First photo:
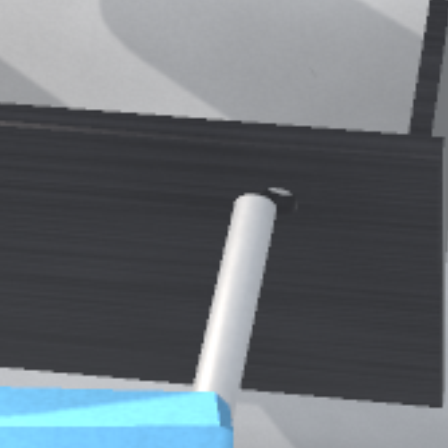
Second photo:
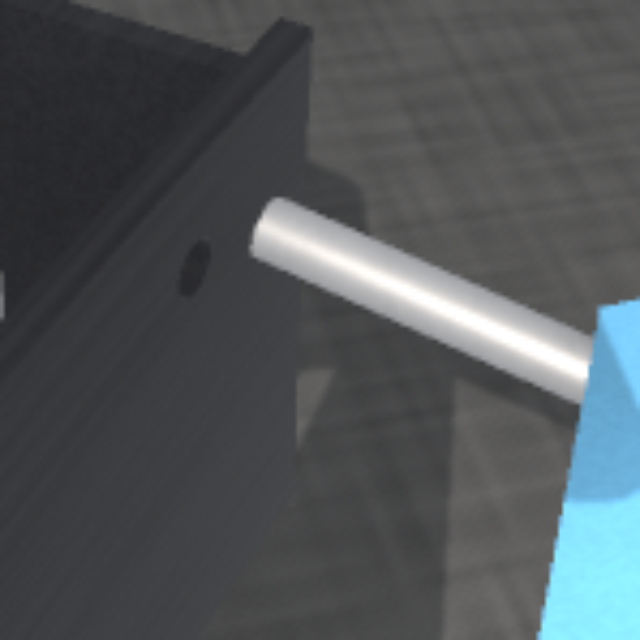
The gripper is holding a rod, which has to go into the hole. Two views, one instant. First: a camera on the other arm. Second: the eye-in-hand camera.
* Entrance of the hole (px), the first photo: [277, 201]
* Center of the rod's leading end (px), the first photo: [256, 204]
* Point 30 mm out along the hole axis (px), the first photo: [229, 406]
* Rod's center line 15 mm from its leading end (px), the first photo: [232, 314]
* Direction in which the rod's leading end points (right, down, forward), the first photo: [0.11, -0.79, 0.61]
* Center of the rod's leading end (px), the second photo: [264, 225]
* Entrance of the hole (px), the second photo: [194, 269]
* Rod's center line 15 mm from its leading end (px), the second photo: [435, 303]
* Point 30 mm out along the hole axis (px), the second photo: [532, 387]
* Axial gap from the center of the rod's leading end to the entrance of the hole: 6.7 mm
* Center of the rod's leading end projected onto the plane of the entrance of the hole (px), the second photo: [189, 200]
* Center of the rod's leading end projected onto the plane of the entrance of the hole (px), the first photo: [266, 162]
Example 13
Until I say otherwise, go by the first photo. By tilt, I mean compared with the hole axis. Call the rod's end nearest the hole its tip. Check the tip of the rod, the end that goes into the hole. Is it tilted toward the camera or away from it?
Toward the camera
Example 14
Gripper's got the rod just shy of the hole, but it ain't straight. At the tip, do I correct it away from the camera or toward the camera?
Away
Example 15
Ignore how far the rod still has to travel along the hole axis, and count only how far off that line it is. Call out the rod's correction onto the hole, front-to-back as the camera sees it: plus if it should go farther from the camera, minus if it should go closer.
+7.4 mm
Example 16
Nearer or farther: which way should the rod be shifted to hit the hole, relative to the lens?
Farther
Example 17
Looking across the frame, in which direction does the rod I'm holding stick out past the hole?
To the left.
